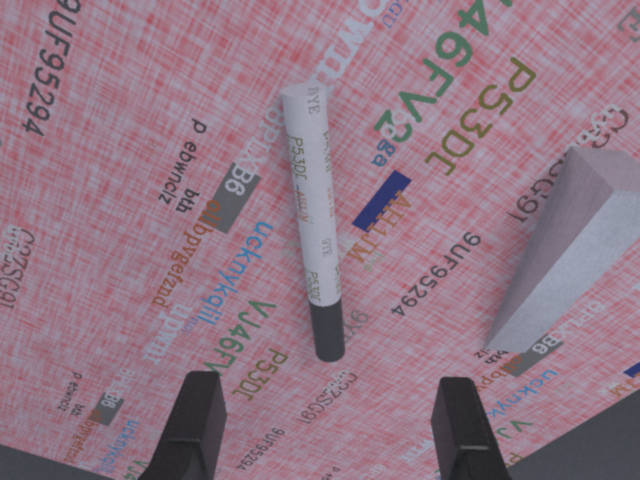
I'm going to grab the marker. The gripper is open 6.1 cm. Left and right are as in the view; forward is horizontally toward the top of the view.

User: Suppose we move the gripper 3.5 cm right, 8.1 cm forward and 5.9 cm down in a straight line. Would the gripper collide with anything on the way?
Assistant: No
